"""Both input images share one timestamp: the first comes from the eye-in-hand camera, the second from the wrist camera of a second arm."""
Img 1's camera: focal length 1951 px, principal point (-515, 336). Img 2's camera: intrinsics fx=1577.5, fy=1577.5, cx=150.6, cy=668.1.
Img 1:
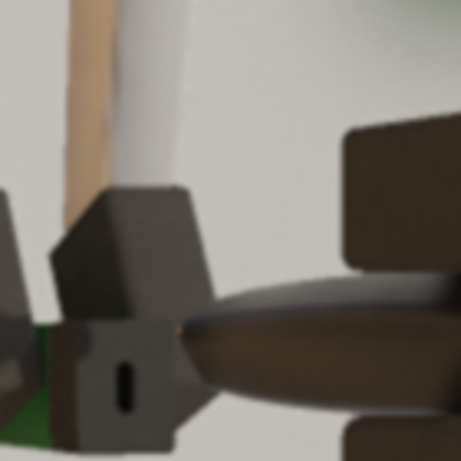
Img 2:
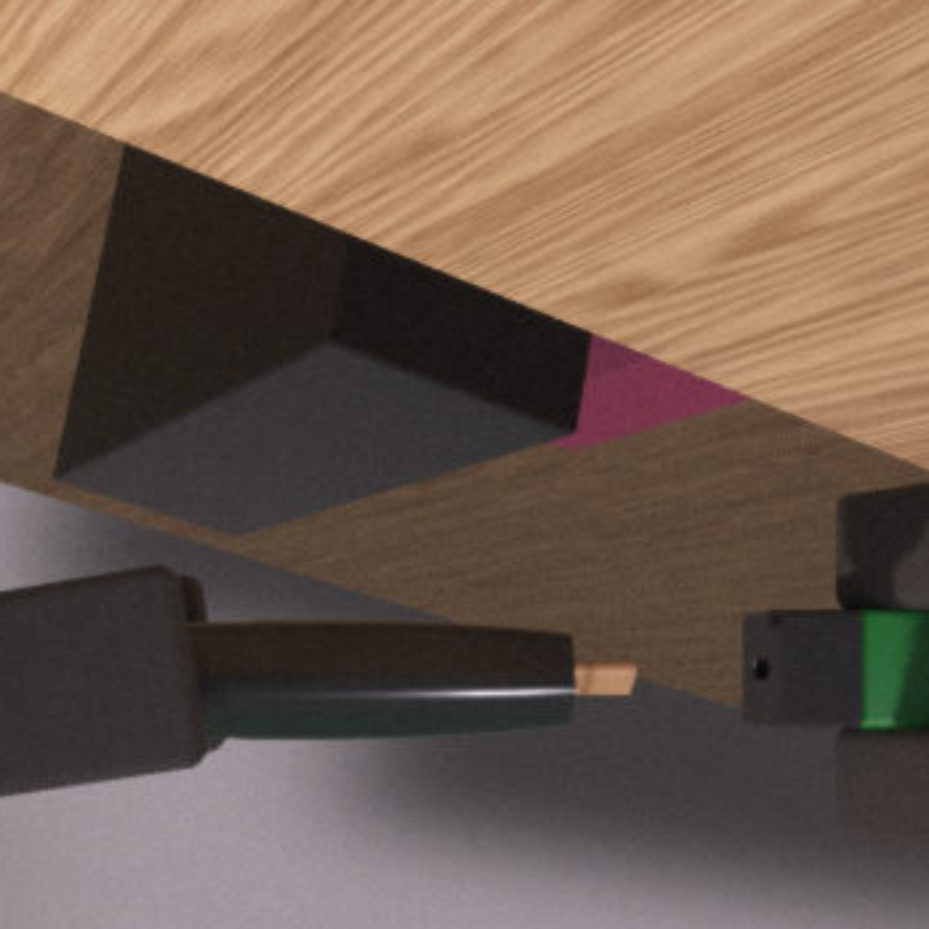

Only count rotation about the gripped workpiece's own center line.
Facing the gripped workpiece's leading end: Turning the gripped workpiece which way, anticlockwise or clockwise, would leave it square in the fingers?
Anticlockwise
